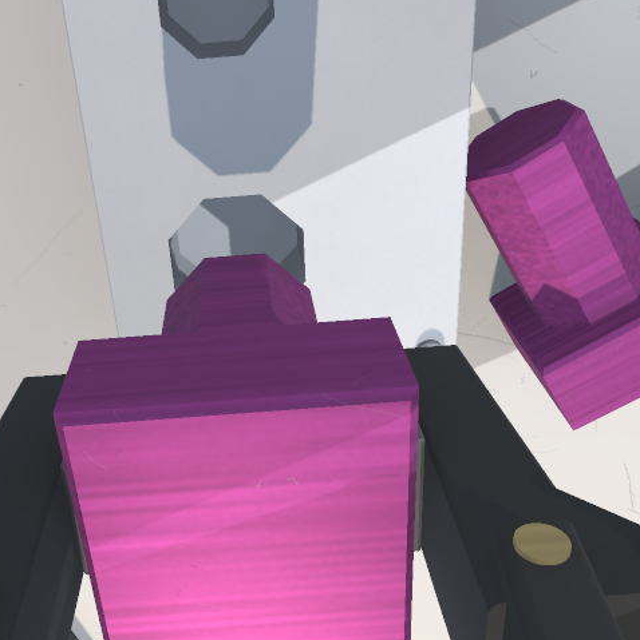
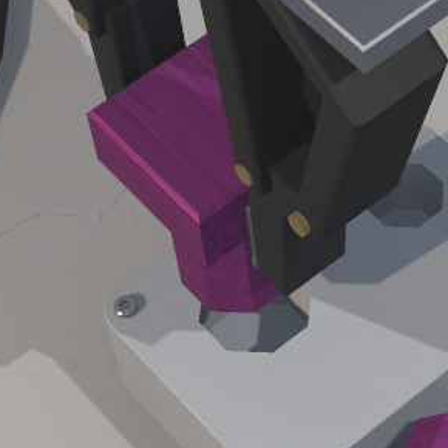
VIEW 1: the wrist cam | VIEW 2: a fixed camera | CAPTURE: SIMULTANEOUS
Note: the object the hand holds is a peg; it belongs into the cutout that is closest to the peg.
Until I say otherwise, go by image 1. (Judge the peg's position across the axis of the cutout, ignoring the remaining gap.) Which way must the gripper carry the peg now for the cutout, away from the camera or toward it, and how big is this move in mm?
Toward the camera, 3 mm.
